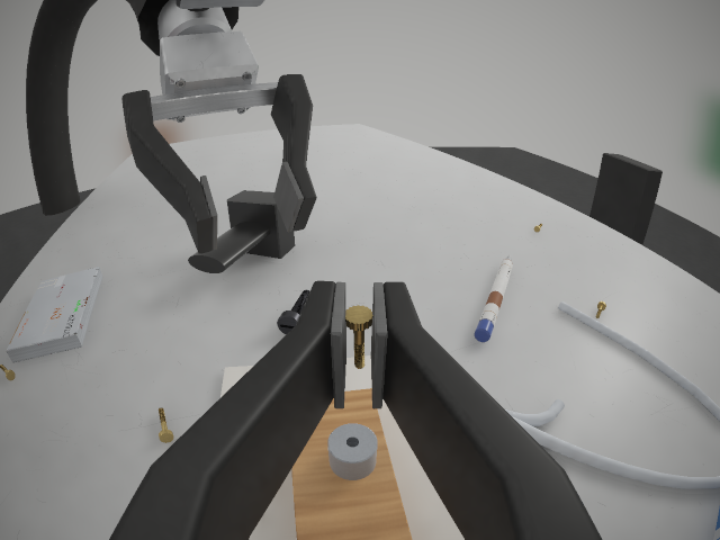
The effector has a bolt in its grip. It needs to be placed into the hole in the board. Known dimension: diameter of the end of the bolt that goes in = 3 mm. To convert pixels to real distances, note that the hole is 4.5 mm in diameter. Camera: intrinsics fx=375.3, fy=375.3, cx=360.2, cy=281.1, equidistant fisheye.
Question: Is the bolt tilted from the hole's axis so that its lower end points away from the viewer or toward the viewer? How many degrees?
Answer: away, 5 degrees
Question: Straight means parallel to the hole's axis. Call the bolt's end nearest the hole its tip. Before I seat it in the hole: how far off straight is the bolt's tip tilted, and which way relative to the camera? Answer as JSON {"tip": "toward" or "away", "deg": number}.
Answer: {"tip": "away", "deg": 5}
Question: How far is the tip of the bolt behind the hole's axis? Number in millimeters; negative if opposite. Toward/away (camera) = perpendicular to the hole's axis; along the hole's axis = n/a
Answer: 0.3
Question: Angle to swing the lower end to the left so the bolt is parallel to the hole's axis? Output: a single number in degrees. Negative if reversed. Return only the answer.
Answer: 1
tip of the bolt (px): (359, 365)
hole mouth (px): (352, 442)
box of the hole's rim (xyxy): [346, 436, 358, 447]
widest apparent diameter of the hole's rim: 13 px
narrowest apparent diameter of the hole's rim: 10 px
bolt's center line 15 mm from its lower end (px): (358, 327)
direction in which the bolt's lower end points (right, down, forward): [0.01, 0.81, 0.59]
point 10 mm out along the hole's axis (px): (352, 425)
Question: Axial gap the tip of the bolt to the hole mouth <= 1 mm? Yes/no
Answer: no
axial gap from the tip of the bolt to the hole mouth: 38.1 mm
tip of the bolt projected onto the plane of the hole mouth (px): (358, 441)
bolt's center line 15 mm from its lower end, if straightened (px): (360, 323)
